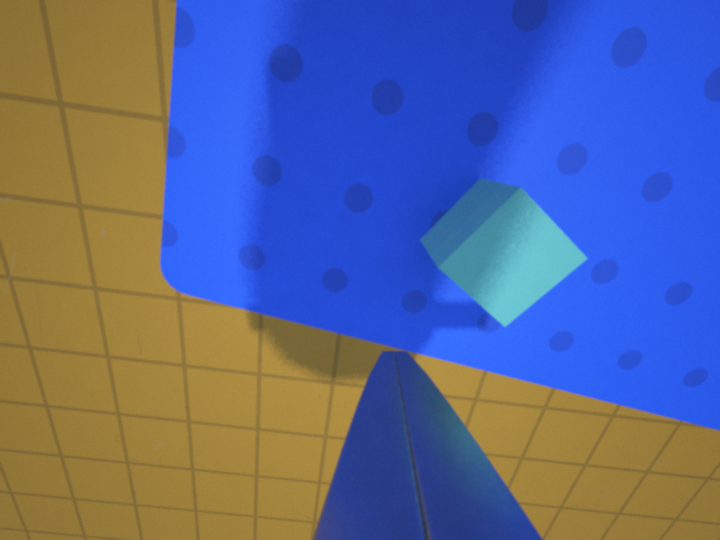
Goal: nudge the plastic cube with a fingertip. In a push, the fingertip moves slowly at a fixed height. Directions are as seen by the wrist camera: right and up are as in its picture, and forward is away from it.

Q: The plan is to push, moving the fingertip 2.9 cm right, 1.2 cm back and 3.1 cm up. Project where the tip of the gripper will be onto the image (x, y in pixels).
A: [484, 277]

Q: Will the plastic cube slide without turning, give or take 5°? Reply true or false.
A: true

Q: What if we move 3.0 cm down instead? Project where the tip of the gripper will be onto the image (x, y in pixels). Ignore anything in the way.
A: [393, 441]

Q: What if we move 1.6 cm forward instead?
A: [389, 349]
